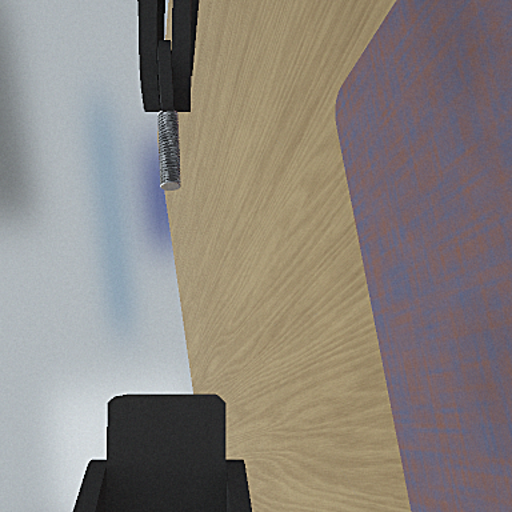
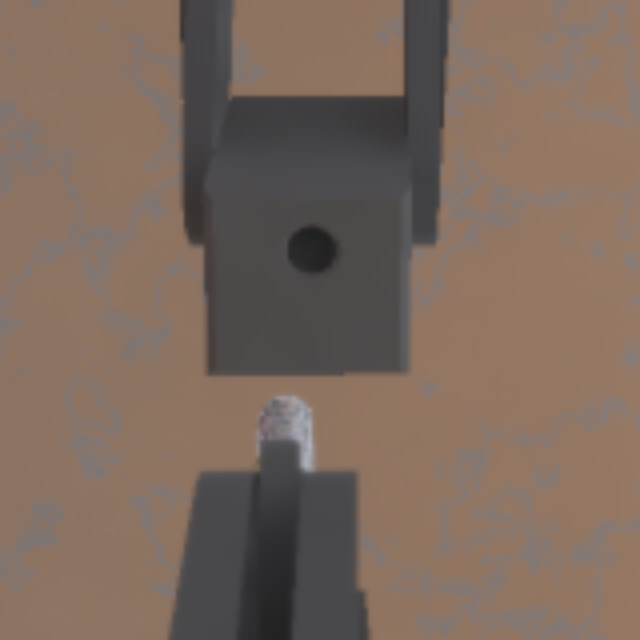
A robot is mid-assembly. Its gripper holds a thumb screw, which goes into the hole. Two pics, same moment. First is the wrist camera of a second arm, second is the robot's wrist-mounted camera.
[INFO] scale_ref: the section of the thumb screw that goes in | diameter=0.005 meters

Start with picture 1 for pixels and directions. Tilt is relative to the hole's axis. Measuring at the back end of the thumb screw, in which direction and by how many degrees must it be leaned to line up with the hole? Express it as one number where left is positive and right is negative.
-2°
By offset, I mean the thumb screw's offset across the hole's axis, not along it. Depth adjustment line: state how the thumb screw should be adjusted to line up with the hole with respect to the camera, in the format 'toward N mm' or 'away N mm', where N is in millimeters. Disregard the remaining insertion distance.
away 1.7 mm
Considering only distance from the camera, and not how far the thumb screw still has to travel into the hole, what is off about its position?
It is too close to the camera
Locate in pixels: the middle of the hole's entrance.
(166, 395)
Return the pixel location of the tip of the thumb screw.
(170, 186)
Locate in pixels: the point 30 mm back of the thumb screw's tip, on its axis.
(166, 69)
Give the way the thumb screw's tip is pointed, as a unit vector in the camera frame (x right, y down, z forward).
[0.04, 0.99, -0.16]
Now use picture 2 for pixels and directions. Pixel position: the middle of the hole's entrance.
(311, 251)
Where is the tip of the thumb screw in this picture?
(285, 418)
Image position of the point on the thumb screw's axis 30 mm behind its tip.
(281, 622)
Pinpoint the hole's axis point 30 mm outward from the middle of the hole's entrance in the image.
(301, 353)
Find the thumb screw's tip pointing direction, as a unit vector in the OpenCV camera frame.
[-0.06, -0.26, 0.96]
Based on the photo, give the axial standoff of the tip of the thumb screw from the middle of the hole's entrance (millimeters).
48.3 mm
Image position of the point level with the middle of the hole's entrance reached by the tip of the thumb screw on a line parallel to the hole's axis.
(305, 238)
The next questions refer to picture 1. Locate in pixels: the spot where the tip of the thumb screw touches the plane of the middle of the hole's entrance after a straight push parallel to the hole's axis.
(169, 395)
